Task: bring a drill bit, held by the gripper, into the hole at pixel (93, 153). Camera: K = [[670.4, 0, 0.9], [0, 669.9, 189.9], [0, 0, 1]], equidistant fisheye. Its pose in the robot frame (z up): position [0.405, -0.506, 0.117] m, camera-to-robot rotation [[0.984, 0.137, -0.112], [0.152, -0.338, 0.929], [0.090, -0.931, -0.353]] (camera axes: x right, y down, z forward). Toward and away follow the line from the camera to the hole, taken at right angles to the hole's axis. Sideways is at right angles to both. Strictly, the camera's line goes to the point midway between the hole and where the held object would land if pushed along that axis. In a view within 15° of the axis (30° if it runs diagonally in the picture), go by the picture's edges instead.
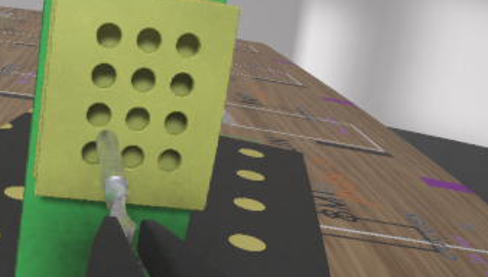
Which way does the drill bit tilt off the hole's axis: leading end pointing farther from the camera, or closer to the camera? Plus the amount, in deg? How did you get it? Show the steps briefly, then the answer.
If it were straight, the drill bit would be seen about 18° from end-on
It's seen about 24° from end-on
Its tail end leans 24 - 18 = 6° farther from the camera, so its leading end points closer to the camera
So: closer, 6 deg

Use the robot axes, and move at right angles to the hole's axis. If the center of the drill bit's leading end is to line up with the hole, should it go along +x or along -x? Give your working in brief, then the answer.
Move right ≈ -5.3 mm, along [0.86, 0.12, 0.49]
Move farther from the camera ≈ 3.7 mm, along [0.48, 0.07, -0.87]
x: -5.3 × 0.86 + 3.7 × 0.48 = -2.8 mm
So: -x

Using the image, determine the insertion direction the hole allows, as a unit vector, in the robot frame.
[-0.13, 0.99, 0.00]

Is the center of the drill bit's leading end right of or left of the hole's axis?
right

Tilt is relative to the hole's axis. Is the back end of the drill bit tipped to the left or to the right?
left

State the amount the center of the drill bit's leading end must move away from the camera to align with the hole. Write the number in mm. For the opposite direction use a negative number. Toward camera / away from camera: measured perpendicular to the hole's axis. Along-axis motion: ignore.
3.7

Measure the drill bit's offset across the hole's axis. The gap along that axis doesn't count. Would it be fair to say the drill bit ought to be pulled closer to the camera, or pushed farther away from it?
pushed

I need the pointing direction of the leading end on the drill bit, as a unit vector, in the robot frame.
[-0.10, 0.98, 0.14]

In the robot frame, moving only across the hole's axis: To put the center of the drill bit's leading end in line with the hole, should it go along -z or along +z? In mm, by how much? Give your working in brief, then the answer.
Move right ≈ -5.3 mm, along [0.86, 0.12, 0.49]
Move farther from the camera ≈ 3.7 mm, along [0.48, 0.07, -0.87]
z: -5.3 × 0.49 + 3.7 × -0.87 = -5.8 mm
So: -z, 5.8 mm

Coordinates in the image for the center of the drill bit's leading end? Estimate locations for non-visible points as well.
(106, 138)

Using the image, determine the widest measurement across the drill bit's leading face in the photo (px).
17 px

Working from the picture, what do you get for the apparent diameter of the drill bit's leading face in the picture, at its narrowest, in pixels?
16 px

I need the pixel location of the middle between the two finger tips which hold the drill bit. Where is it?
(126, 233)

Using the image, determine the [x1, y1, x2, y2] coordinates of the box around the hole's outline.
[81, 141, 106, 165]

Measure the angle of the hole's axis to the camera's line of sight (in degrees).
19 deg

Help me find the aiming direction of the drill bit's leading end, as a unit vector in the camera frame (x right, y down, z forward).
[0.06, -0.48, 0.88]

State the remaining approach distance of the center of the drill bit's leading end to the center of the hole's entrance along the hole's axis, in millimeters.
2.7 mm

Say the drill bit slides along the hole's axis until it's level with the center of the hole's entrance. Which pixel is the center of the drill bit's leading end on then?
(105, 136)
